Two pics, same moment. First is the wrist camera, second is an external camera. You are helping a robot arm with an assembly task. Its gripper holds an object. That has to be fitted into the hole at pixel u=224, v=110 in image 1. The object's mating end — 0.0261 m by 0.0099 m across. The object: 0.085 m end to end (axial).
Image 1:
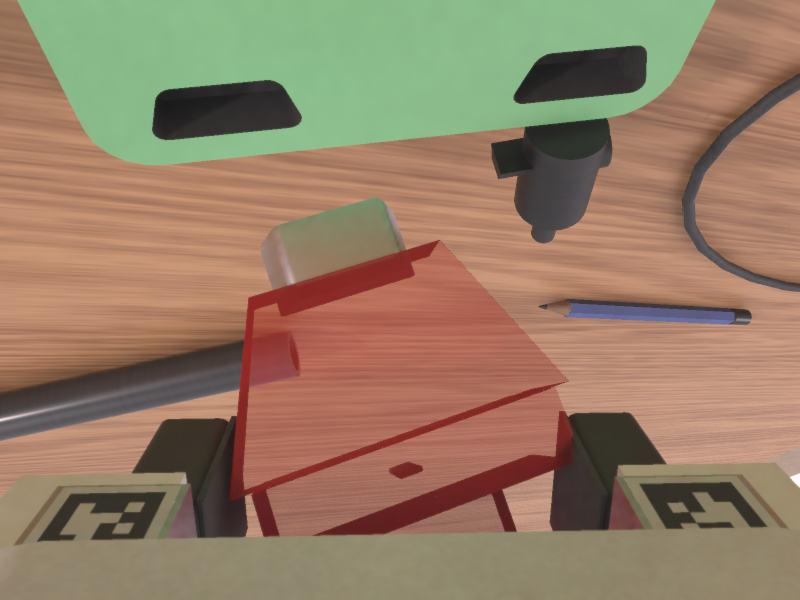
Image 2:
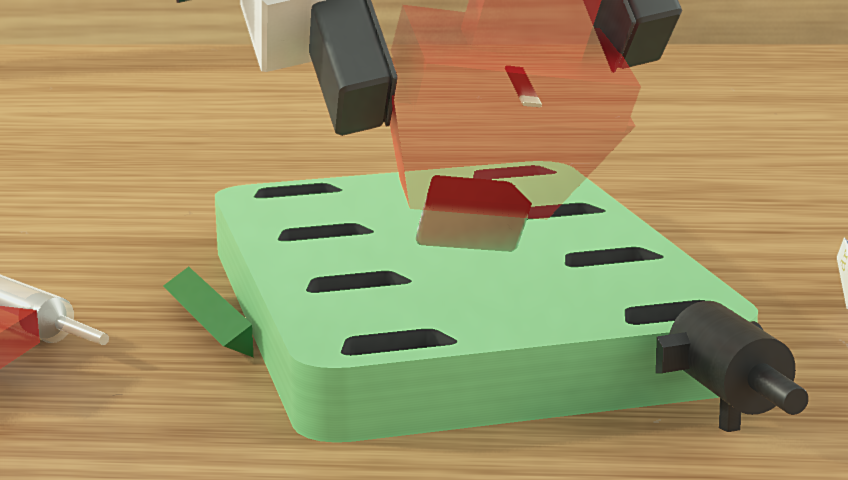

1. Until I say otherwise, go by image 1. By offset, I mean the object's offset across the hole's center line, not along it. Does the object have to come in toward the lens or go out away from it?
in
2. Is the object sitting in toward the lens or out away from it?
out
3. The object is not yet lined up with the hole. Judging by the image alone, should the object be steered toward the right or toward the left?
Toward the left
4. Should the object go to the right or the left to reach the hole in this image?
The left
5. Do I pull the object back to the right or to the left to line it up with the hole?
left
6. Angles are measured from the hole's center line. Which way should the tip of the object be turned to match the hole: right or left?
Right
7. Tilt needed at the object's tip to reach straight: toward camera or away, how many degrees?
Away, 19°
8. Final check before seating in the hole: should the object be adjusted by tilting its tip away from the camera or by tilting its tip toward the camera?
It should be adjusted by tilting its tip 19° away from the camera.
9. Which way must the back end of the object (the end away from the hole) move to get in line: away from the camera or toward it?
Toward it
